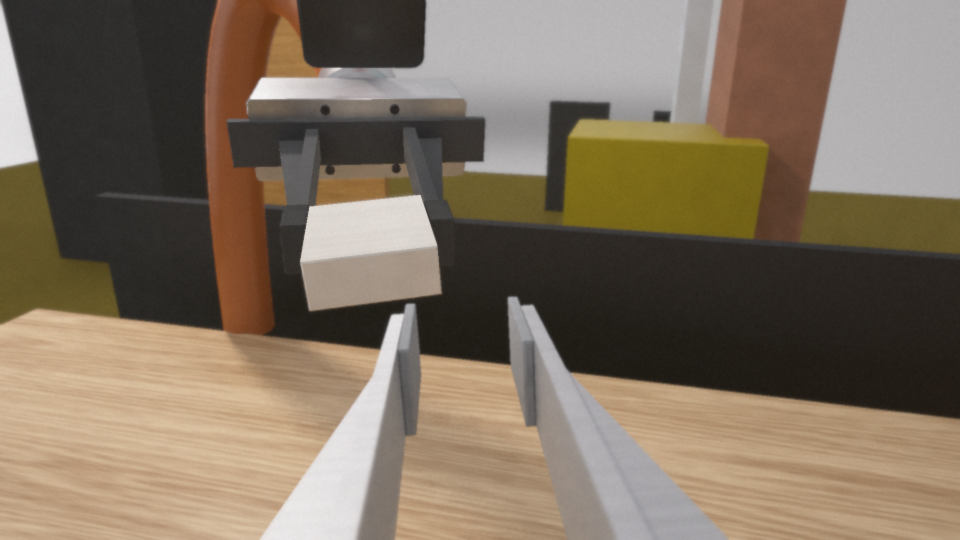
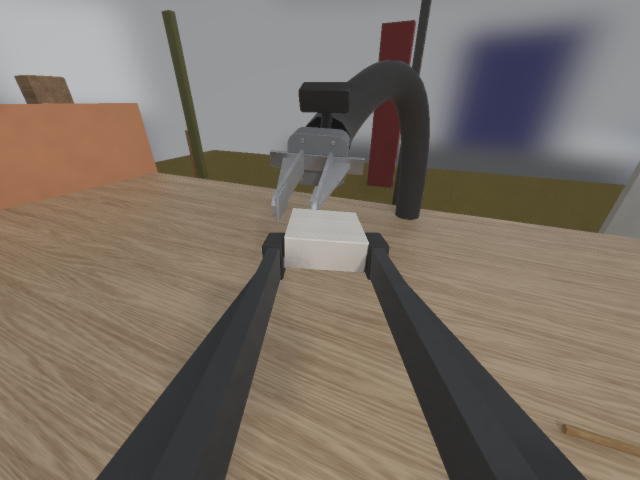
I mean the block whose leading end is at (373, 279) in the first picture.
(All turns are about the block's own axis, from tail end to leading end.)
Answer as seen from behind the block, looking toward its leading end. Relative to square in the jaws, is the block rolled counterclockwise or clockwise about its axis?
clockwise

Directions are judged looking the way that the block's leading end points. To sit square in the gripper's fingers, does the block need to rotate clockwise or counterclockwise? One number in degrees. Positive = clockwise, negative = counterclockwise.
-4

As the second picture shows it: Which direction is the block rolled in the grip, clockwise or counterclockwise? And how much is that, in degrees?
clockwise, 4°
